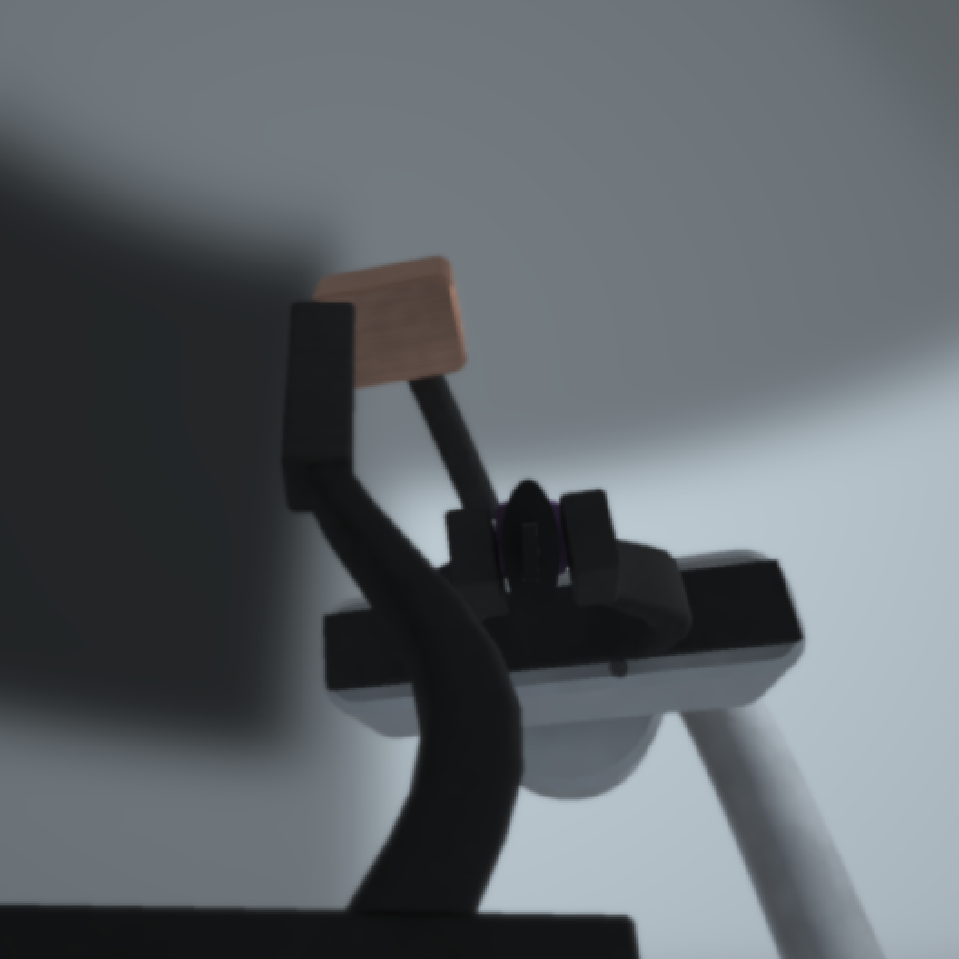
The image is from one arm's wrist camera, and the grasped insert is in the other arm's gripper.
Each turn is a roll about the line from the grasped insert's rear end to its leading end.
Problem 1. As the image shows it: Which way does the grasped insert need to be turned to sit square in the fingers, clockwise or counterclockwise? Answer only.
counterclockwise
